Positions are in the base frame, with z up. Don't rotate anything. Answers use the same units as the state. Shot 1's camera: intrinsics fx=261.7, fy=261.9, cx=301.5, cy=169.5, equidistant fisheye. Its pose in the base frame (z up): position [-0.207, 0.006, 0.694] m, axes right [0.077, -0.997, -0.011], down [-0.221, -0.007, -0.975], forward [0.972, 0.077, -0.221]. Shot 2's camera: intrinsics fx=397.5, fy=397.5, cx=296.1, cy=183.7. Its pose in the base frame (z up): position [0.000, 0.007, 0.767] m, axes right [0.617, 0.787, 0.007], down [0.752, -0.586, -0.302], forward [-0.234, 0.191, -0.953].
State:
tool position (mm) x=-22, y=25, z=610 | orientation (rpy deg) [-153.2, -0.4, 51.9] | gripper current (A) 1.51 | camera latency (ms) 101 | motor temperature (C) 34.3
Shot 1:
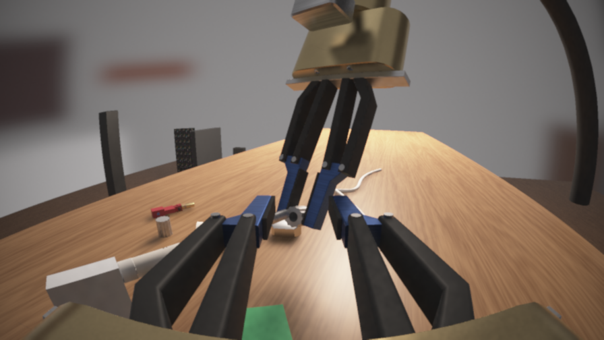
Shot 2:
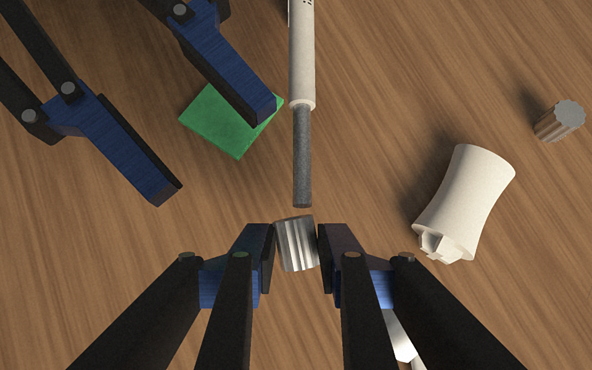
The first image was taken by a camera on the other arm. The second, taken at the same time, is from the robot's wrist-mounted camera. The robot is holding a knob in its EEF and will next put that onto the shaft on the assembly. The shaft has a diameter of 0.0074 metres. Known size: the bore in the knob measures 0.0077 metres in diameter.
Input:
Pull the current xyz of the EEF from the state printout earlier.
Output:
x=-22, y=25, z=610
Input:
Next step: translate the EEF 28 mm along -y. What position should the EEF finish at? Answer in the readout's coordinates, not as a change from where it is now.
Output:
x=-22, y=-3, z=610
